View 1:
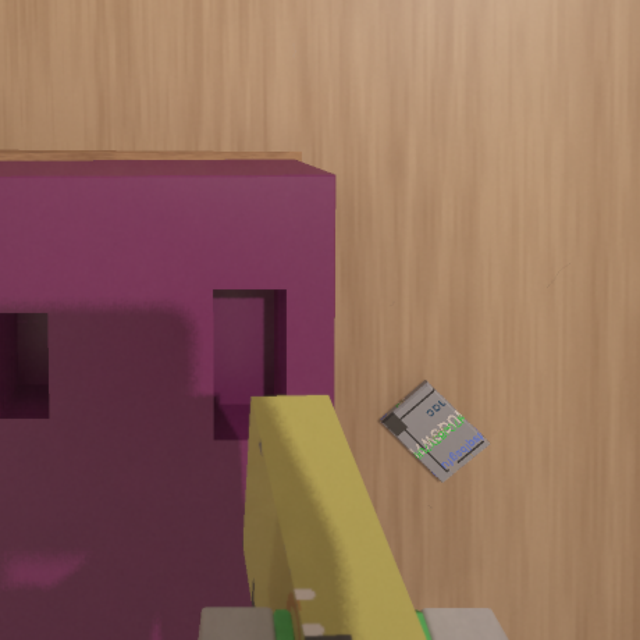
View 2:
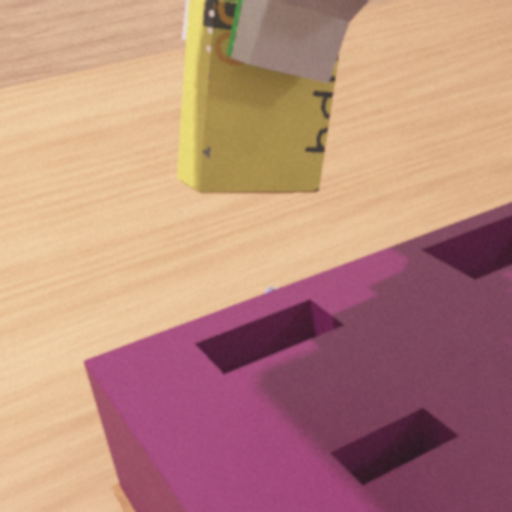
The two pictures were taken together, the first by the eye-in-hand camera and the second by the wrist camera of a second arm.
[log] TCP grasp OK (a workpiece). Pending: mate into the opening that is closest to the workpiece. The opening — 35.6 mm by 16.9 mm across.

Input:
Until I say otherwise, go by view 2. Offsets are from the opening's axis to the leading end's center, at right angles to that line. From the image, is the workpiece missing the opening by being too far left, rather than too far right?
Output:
Yes
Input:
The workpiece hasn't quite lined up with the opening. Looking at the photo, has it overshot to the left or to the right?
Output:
It has overshot to the left.
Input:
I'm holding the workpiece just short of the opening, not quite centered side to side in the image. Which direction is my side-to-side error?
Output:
Leftward.
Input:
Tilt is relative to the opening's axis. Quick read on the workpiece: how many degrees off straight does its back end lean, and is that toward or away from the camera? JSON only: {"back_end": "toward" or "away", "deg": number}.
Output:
{"back_end": "away", "deg": 8.9}
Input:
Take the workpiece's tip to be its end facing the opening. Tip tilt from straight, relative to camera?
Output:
8.9° toward the camera.
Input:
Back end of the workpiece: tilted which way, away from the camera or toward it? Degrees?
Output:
Away from the camera, 8.9°
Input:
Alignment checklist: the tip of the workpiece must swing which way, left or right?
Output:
right
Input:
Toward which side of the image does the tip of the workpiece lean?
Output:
Left
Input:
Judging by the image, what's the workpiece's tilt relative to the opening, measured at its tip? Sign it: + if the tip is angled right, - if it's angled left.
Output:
-12.8°
